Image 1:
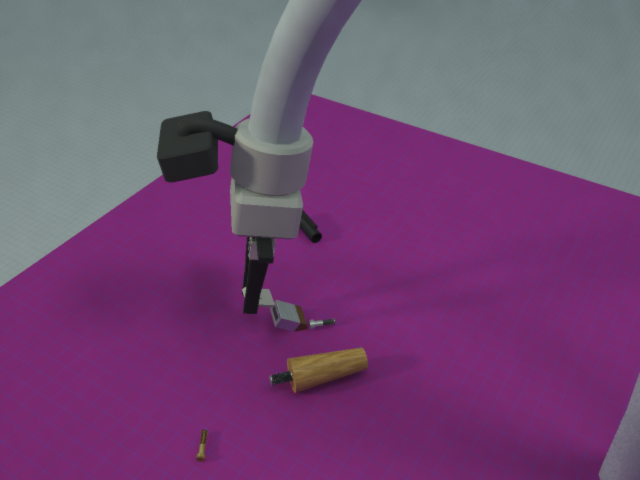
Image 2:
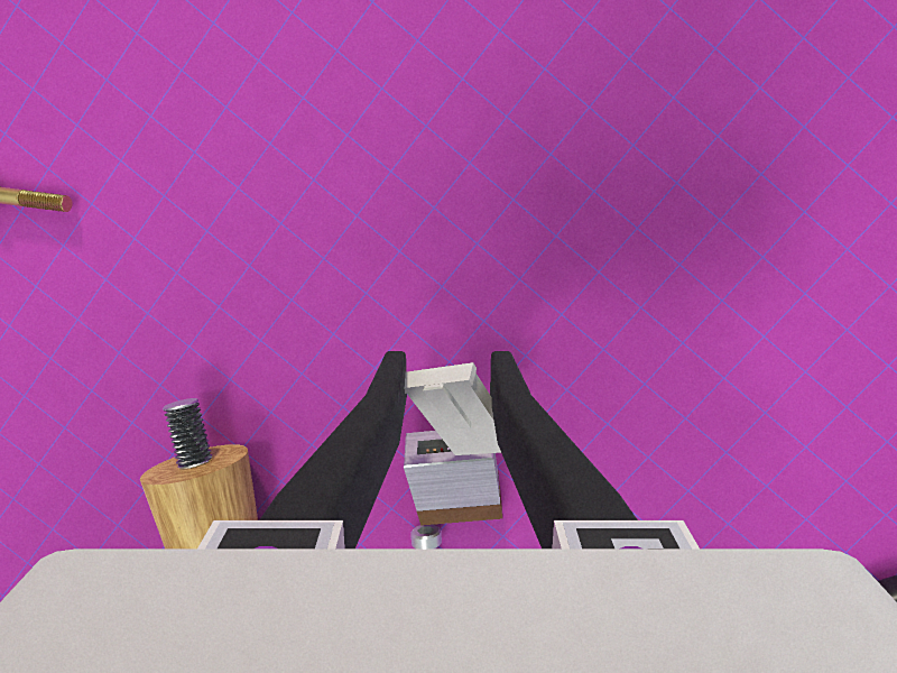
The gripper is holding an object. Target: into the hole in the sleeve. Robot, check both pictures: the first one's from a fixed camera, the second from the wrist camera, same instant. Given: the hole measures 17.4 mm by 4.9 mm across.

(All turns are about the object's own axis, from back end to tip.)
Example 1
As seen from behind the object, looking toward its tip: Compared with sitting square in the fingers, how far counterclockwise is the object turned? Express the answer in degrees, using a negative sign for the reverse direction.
-14
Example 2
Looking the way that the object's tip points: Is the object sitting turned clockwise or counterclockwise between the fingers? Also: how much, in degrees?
clockwise, 14°
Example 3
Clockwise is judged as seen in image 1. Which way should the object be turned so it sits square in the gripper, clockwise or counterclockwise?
counterclockwise
